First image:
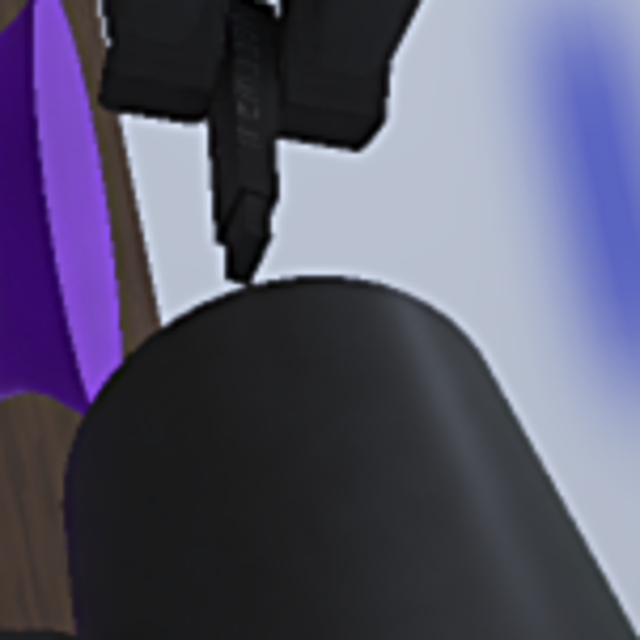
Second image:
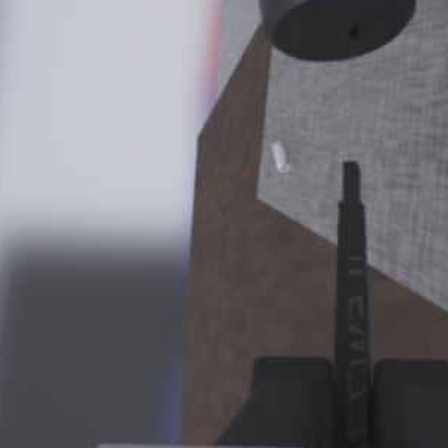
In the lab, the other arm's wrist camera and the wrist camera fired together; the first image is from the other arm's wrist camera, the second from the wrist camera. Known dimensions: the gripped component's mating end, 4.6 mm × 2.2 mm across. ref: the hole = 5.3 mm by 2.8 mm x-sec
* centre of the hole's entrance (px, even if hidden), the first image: (233, 481)
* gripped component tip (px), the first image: (248, 260)
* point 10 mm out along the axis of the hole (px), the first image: (208, 383)
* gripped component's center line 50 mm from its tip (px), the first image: (238, 35)
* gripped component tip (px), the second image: (351, 164)
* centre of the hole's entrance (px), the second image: (356, 33)
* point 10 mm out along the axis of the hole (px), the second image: (366, 83)
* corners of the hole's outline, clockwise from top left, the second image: (353, 25), (368, 25), (359, 40), (345, 40)
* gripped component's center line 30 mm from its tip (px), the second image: (353, 373)
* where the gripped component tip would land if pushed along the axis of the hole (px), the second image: (327, 33)
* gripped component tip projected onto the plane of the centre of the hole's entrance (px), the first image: (319, 467)
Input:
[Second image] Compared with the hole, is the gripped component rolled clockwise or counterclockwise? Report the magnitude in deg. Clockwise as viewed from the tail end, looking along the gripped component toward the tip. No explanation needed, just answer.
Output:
counterclockwise, 23.2 degrees
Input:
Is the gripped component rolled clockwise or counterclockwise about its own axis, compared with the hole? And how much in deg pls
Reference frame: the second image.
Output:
counterclockwise, 23.2 degrees
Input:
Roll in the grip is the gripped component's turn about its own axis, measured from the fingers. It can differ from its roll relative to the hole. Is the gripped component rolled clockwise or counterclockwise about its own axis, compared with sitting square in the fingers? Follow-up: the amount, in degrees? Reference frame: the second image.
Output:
counterclockwise, 11.6 degrees
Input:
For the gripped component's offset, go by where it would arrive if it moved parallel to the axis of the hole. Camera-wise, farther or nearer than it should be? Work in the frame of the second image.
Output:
Nearer
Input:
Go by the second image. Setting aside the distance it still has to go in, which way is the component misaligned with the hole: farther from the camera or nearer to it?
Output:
Nearer
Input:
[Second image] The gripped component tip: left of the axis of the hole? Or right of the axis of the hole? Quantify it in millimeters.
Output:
left, 5.0 mm
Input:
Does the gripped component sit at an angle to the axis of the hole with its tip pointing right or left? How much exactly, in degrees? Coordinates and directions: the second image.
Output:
right, 9.7 degrees
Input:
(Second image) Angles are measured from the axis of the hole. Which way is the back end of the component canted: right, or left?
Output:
It's canted left.
